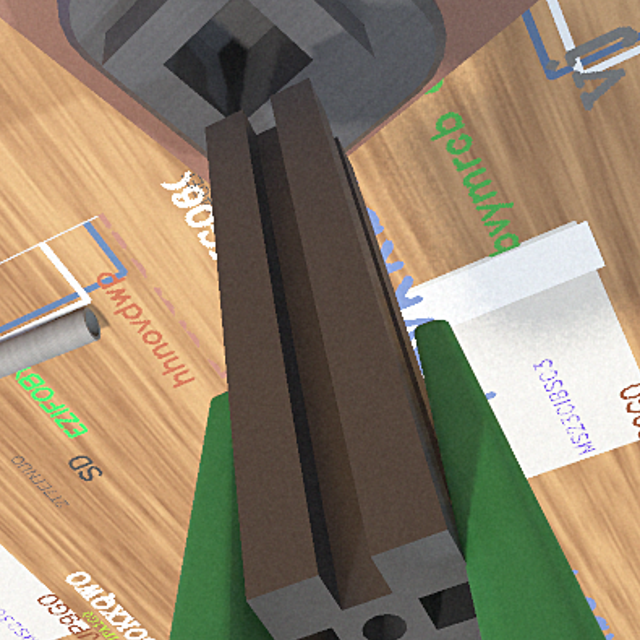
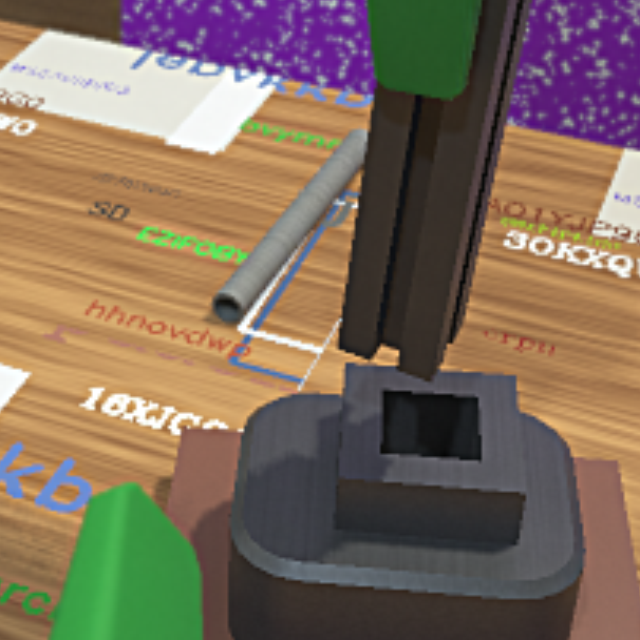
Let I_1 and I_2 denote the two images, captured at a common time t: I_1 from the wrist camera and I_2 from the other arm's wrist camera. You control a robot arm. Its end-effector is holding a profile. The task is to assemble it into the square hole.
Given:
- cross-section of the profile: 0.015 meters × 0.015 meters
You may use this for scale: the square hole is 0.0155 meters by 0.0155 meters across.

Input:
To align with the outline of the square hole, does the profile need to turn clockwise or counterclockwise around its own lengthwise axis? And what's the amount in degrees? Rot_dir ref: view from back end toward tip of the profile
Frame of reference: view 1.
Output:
Counterclockwise, 19°

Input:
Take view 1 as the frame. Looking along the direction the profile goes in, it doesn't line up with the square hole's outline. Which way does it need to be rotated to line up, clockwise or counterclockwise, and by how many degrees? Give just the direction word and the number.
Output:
counterclockwise 19

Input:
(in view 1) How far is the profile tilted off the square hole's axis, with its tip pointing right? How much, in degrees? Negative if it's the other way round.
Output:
-1

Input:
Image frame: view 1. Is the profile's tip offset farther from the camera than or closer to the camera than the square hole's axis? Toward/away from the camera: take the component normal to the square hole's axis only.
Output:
Farther

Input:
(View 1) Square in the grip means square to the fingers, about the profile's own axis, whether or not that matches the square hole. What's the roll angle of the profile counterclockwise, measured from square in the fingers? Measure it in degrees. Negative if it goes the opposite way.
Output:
0

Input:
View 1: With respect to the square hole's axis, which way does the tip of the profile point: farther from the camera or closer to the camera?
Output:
Farther

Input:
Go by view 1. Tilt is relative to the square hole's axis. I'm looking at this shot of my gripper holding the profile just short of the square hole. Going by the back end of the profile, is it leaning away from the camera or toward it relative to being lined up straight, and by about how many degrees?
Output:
Toward the camera, 5°
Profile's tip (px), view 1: [280, 148]
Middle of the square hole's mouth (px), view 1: [238, 62]
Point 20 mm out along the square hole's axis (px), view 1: [246, 134]
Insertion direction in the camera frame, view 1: [0.00, -0.61, 0.79]
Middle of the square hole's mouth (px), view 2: [430, 424]
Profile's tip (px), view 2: [400, 335]
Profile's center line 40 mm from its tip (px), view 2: [440, 117]
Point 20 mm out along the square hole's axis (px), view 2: [442, 323]
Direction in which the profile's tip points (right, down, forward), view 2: [-0.05, 0.79, 0.61]
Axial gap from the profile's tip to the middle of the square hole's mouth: 1.76 cm
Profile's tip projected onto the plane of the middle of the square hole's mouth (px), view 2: [392, 424]
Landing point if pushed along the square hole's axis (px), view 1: [270, 84]

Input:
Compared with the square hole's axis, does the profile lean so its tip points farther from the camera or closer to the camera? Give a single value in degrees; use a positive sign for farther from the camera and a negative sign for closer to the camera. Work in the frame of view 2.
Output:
4
